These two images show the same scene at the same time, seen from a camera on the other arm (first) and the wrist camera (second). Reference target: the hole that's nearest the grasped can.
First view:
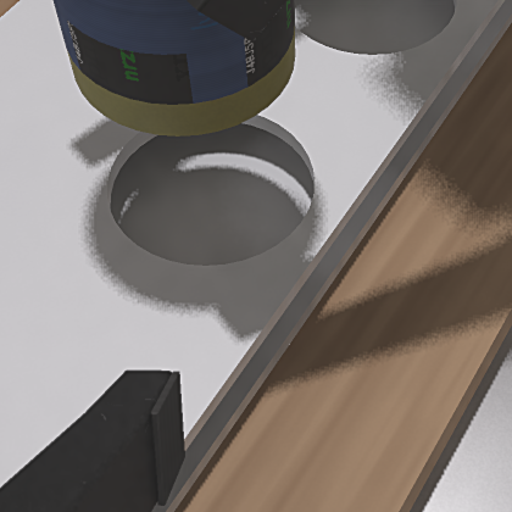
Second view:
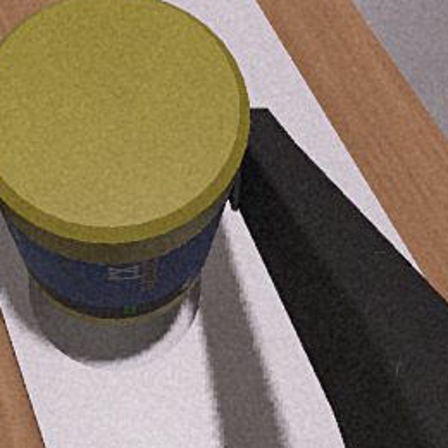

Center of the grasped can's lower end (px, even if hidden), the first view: [186, 62]
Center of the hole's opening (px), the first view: [211, 182]
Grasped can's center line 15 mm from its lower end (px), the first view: [177, 5]
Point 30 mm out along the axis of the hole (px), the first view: [199, 94]
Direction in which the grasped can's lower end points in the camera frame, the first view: [-0.04, 0.53, 0.85]
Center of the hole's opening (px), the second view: [114, 277]
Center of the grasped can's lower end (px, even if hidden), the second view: [114, 230]
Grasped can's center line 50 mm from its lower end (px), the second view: [111, 152]
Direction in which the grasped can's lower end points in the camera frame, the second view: [0.03, 0.48, 0.88]
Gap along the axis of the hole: 40 mm
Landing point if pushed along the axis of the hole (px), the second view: [115, 271]
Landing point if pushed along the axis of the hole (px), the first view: [204, 184]
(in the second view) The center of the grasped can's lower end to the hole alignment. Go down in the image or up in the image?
Down
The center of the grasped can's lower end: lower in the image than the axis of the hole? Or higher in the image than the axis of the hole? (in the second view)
Higher
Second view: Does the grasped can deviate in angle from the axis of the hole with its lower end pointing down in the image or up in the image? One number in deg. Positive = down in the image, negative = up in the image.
0
